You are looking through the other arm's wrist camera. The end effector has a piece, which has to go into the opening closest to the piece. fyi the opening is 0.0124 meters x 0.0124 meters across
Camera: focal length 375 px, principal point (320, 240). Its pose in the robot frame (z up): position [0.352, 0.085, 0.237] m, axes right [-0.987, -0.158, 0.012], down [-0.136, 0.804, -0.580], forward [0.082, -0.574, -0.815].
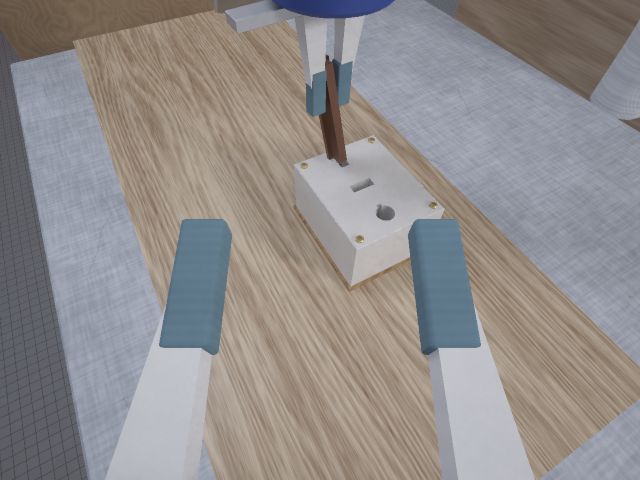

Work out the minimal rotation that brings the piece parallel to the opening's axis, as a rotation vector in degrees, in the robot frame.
[-4, -11, 0]
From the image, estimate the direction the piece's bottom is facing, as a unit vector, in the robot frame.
[-0.20, 0.06, -0.98]
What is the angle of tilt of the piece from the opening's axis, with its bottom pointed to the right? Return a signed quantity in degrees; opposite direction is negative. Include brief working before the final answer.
Bottom at (339, 158)
50 mm back along its center line: (327, 91)
If it were straight, that would be at (343, 94)
The difference has a component of 15.9 px to the left
At about 1.67 px/mm, that's 15.9 / 1.67 = 9.5 mm
Its rear end leans asin(9.5 / 50) = 11° that way, so its bottom points to the right
Answer: +11
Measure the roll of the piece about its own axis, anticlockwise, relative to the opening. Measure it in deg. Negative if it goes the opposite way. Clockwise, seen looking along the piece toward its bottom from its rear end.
+4
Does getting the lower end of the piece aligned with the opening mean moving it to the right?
yes
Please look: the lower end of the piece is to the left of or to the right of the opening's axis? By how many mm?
left, 1.4 mm
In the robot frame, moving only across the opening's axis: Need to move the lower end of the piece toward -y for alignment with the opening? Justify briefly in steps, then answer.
Move to the right ≈ 1.4 mm, along [-1.00, -0.08, 0.00]
Move away from the viewer ≈ 4.6 mm, along [0.08, -1.00, 0.00]
y: 1.4 × -0.08 + 4.6 × -1.0 = -4.7 mm
Answer: yes
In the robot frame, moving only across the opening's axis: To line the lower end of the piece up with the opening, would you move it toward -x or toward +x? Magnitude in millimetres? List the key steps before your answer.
Move to the right ≈ 1.4 mm, along [-1.00, -0.08, 0.00]
Move away from the viewer ≈ 4.6 mm, along [0.08, -1.00, 0.00]
x: 1.4 × -1.0 + 4.6 × 0.08 = -1.0 mm
Answer: -x, 1.0 mm
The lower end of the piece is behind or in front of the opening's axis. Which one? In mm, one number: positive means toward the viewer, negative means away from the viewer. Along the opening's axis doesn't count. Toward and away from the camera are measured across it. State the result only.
+4.6
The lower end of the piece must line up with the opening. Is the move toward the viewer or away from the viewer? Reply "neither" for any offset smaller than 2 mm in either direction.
away
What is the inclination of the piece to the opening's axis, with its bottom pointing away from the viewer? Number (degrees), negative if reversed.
-5
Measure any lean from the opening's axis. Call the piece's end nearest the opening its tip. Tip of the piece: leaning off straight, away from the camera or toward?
Toward
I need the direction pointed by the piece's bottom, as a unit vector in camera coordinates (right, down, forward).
[0.17, 0.64, 0.75]
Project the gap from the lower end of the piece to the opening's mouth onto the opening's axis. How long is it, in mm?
5.8 mm
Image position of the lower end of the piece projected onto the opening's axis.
(341, 154)
